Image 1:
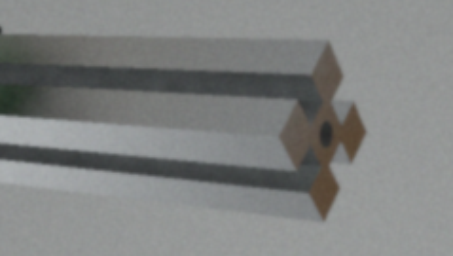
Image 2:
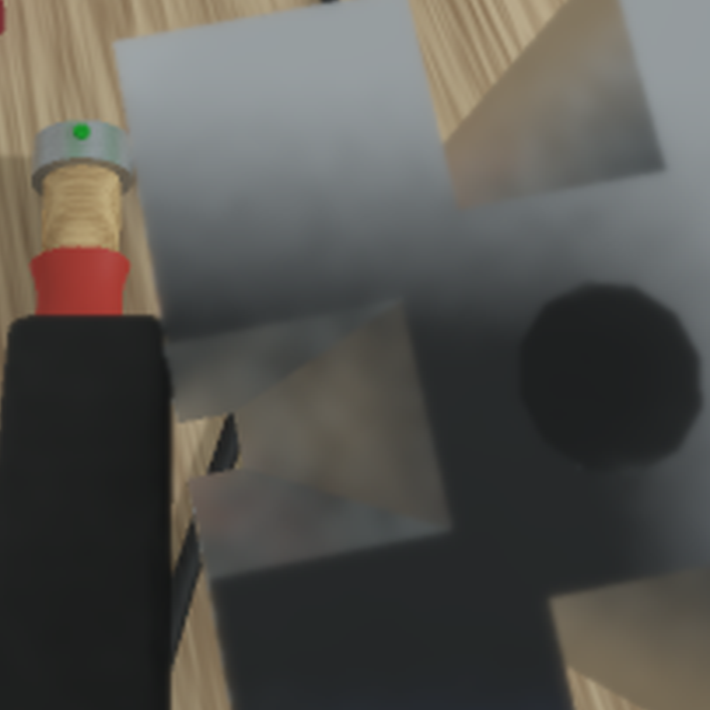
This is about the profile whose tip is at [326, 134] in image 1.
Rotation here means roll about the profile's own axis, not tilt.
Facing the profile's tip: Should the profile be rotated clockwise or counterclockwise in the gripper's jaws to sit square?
counterclockwise
